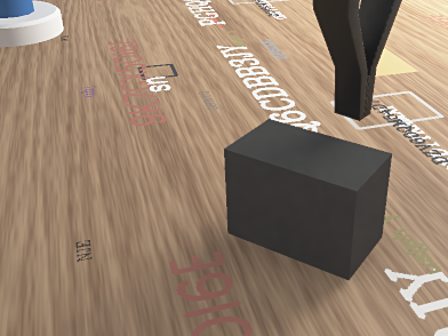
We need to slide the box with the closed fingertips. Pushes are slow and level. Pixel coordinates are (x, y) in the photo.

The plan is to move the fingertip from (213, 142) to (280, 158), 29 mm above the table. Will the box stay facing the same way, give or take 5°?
No
